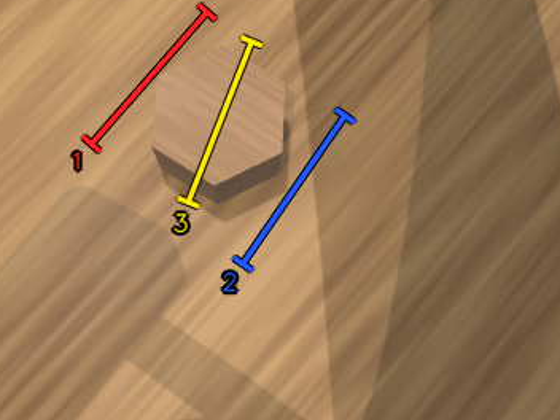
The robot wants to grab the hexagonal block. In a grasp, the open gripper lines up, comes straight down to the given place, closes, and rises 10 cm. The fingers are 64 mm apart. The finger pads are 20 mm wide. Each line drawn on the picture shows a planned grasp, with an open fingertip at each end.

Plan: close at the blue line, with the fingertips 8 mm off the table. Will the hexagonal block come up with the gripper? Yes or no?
No
